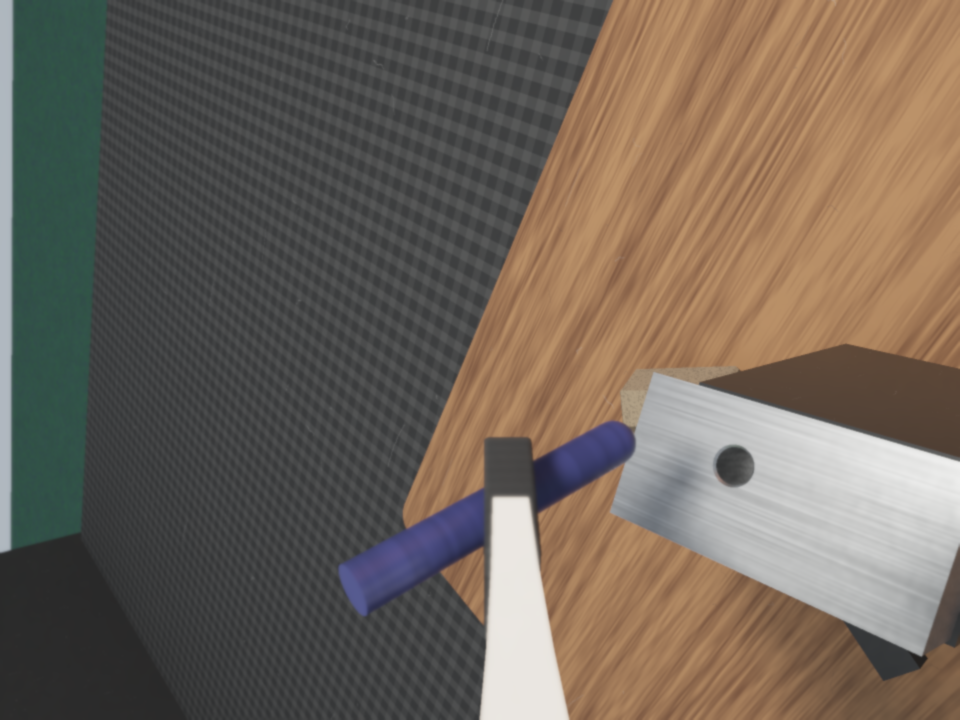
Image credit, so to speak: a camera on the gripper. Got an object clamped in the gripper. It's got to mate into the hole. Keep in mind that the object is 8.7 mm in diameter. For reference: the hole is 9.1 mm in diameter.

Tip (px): (628, 434)
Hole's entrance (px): (733, 465)
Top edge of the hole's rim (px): (735, 446)
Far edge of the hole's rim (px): (715, 462)
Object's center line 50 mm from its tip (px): (417, 553)
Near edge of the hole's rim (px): (751, 469)
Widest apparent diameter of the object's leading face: 20 px
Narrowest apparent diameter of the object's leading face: 12 px
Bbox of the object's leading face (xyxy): [621, 425, 636, 443]
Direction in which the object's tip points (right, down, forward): [0.79, -0.34, 0.51]
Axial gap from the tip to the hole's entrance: 45.3 mm
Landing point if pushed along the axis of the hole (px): (723, 451)
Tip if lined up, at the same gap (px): (639, 452)
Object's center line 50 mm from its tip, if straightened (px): (458, 403)
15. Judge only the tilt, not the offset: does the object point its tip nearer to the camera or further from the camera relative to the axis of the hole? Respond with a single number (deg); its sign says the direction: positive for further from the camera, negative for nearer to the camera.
-15
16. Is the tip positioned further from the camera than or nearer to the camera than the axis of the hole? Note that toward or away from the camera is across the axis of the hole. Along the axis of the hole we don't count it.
Further
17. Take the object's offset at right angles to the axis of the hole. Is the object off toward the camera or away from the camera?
away from the camera
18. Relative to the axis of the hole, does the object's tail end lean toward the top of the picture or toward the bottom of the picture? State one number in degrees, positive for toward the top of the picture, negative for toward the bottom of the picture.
-30
